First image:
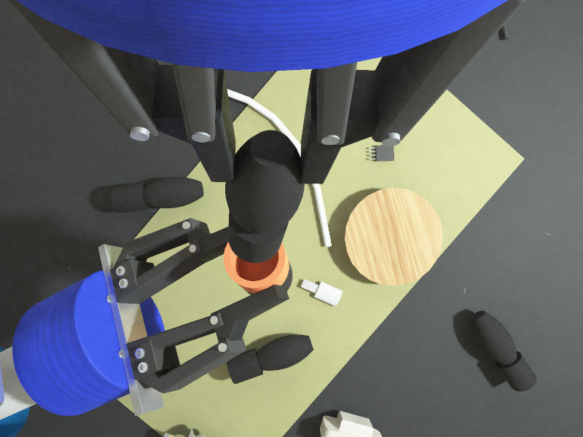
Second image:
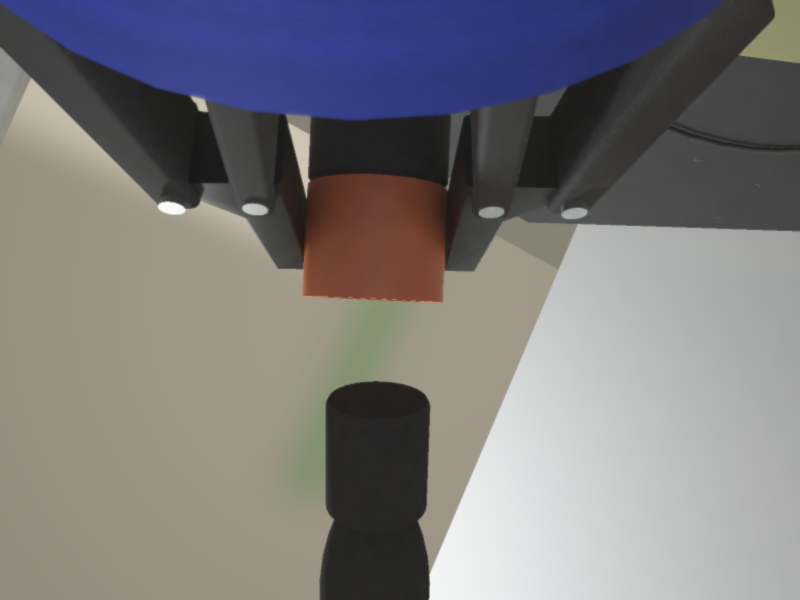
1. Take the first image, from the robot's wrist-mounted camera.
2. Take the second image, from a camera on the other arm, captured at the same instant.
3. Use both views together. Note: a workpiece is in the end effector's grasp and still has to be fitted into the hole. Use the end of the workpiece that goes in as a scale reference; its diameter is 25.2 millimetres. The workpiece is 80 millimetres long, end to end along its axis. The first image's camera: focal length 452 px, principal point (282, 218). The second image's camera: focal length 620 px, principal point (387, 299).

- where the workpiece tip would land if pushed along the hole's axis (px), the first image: (261, 249)
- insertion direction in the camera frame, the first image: [0.09, 0.29, 0.95]
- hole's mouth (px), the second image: (372, 299)
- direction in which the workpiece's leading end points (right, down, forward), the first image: [-0.12, 0.39, 0.91]
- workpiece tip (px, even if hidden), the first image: (254, 238)
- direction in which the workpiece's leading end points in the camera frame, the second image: [0.02, -0.98, -0.22]

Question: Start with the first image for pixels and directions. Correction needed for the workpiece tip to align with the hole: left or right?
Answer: left

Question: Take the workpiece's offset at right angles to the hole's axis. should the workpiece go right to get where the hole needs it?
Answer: no

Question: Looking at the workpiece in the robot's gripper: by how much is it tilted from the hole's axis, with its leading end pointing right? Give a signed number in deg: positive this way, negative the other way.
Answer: -12.0
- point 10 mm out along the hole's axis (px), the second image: (370, 342)
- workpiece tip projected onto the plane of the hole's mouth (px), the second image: (382, 300)

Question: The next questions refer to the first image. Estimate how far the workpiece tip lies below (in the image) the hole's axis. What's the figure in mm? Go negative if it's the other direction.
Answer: -4

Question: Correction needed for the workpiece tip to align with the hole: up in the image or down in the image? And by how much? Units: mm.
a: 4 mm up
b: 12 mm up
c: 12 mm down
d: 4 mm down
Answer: d
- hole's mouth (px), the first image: (254, 256)
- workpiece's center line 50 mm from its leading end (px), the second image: (374, 580)

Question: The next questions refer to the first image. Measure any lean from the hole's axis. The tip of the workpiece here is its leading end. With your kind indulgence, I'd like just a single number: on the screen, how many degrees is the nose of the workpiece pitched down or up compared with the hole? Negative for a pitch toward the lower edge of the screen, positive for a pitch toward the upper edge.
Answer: -5.9°

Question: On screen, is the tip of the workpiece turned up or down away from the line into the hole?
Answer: down
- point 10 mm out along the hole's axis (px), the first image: (251, 252)
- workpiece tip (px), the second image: (378, 398)

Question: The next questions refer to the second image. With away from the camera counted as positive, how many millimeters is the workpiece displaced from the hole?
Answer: 5 mm
